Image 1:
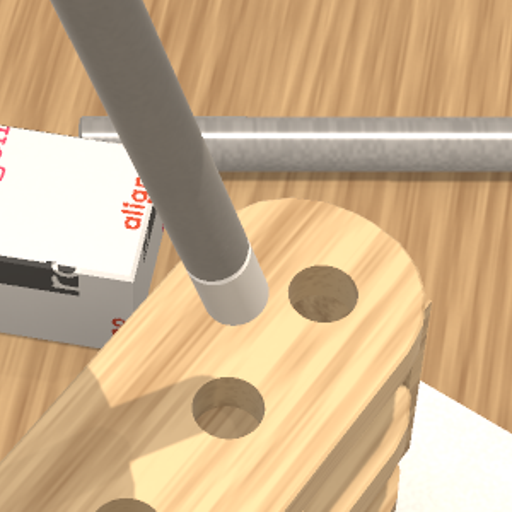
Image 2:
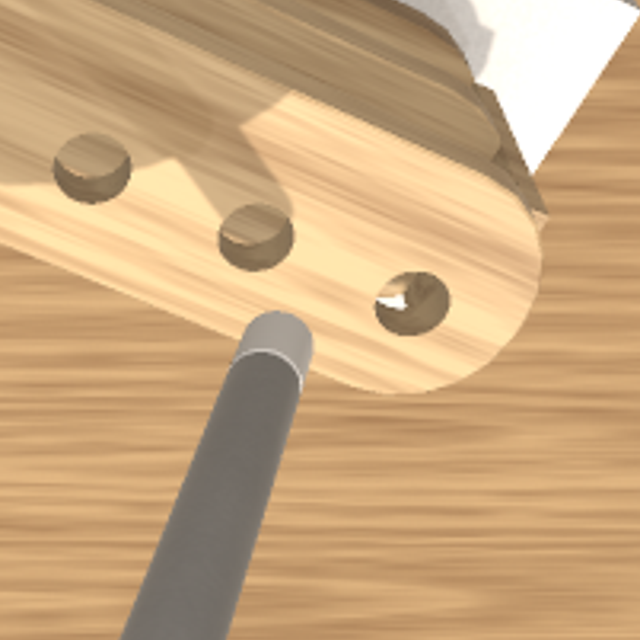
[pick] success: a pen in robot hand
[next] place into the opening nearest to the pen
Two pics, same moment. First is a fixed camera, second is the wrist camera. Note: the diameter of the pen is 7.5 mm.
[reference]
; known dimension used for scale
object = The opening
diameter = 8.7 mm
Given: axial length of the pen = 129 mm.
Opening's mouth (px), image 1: (228, 407)
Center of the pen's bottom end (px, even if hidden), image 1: (237, 298)
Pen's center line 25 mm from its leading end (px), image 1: (191, 199)
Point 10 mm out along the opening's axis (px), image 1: (230, 359)
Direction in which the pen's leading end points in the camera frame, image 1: [0.20, 0.51, 0.84]
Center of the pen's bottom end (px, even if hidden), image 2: (278, 341)
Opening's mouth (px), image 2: (255, 238)
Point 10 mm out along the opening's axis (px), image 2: (263, 282)
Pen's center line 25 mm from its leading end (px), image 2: (245, 437)
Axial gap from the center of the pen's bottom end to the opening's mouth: 21 mm
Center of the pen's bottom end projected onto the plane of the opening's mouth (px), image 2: (260, 241)
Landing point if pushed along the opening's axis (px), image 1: (232, 404)
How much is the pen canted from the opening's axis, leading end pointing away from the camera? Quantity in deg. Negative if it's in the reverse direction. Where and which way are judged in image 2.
13
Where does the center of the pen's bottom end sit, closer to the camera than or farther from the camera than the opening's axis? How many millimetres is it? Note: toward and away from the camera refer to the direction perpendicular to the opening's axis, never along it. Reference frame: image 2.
0 mm
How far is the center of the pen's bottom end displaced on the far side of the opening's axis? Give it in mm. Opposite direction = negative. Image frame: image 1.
1
